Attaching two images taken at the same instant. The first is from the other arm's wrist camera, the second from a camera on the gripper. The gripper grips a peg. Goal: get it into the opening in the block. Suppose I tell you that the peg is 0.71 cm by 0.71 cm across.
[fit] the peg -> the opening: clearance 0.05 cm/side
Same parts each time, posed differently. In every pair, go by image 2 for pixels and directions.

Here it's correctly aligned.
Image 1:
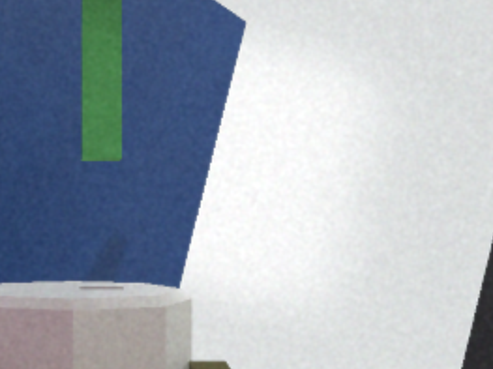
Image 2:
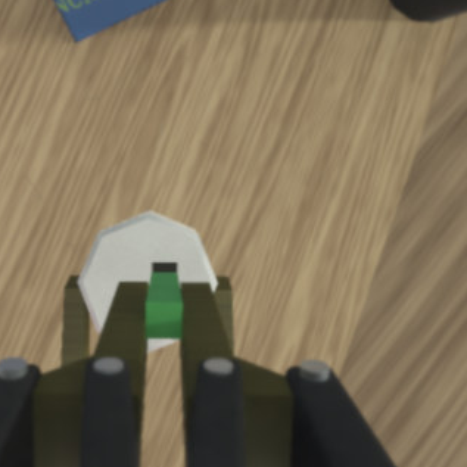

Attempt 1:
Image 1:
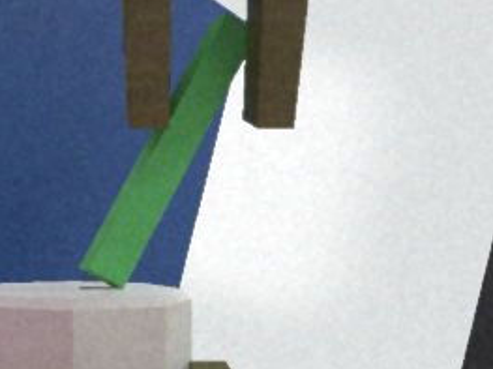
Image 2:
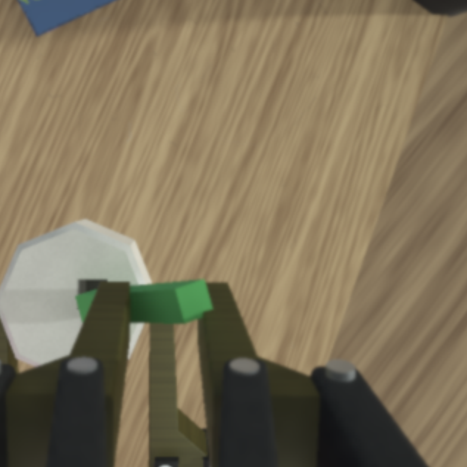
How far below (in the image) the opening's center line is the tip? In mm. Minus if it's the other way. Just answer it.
+2.6
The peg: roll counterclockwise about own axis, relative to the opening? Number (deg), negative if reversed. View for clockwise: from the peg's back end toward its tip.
+15.7
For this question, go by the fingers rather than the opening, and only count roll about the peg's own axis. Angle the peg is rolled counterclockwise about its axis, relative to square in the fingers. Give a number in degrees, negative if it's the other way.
+18.2
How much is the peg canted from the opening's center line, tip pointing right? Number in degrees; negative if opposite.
-28.3
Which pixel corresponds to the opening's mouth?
(92, 294)

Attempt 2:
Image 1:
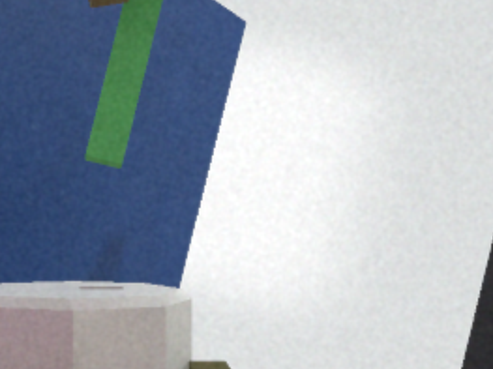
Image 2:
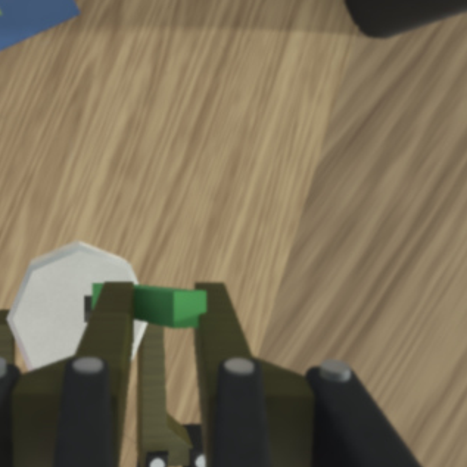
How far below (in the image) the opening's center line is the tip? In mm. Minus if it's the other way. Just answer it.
-6.6
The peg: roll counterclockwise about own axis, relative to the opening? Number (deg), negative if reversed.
-1.1
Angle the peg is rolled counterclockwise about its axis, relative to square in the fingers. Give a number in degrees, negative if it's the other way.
+1.3
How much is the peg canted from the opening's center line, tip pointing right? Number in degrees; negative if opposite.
-13.9
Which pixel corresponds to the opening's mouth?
(97, 308)
